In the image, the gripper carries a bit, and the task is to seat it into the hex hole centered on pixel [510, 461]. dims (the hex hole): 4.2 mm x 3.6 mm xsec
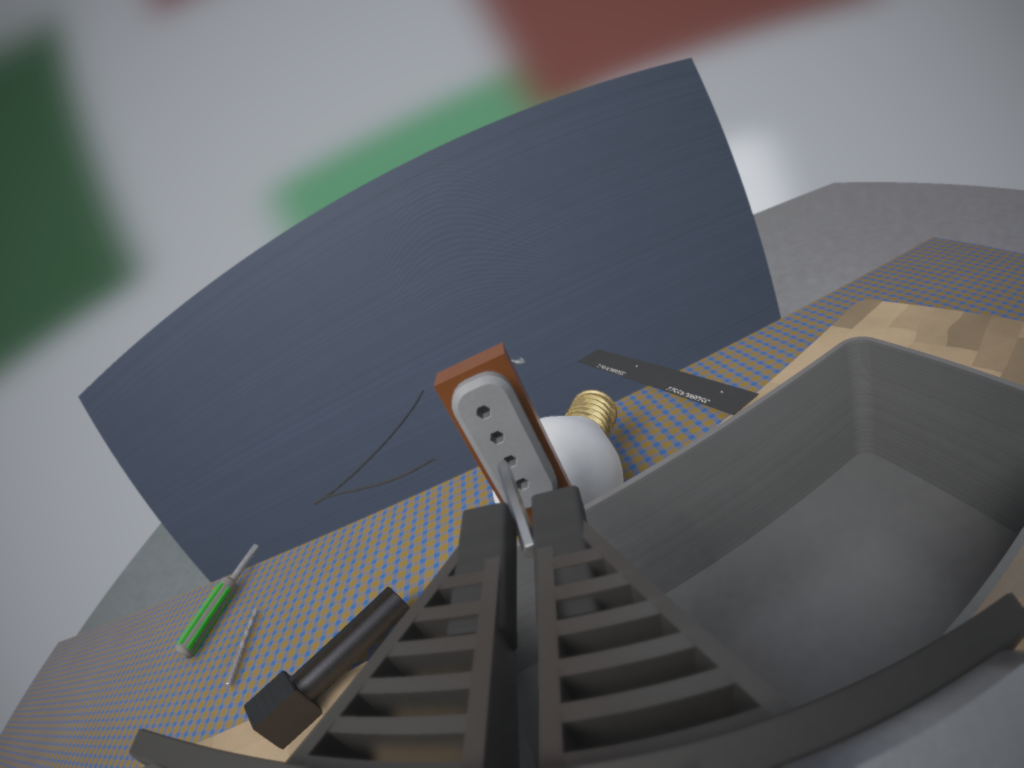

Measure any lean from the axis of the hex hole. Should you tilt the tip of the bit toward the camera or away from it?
toward
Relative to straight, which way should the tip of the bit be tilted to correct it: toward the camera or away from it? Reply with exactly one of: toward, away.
toward
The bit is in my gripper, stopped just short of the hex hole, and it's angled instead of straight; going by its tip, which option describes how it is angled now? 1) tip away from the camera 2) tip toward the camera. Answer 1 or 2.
1
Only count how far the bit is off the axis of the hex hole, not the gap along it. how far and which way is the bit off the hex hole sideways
2.1 mm left
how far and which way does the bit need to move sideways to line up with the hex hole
2.1 mm right
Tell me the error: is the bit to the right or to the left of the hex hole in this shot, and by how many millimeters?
To the left, 2.1 millimeters
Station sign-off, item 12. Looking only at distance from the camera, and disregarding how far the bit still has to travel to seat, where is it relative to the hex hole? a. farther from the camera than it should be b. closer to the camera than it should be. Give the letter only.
b
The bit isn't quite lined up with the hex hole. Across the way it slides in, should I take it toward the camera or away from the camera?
away
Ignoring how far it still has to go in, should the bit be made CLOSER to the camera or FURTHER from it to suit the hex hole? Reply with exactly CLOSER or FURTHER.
FURTHER
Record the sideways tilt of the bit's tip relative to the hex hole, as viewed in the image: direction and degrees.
Left, 5°
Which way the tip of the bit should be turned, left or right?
It should be turned to the right.
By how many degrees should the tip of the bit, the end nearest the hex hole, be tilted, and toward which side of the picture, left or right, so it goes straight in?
5° to the right
